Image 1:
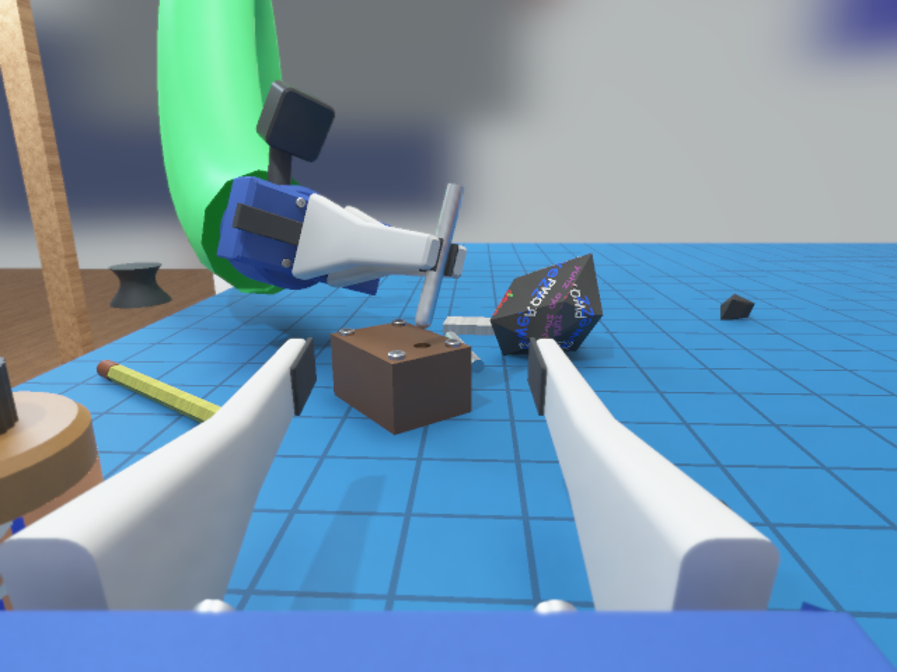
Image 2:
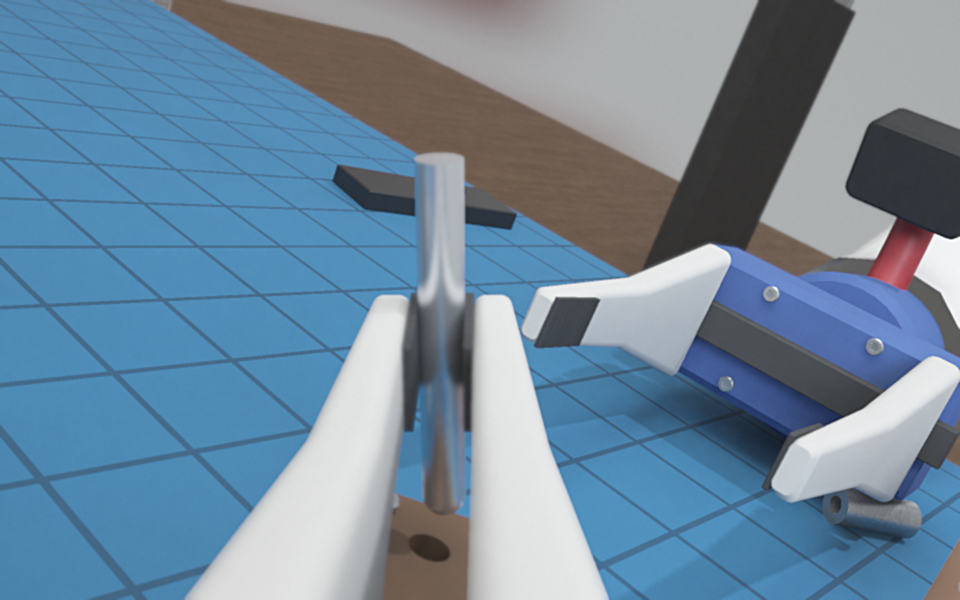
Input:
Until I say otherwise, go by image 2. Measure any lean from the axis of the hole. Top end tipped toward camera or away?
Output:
toward

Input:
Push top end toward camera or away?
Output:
away

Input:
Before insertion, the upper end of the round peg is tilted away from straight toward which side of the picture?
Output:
Left

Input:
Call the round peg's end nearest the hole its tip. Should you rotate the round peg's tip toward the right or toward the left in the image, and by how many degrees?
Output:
Toward the left, 19°
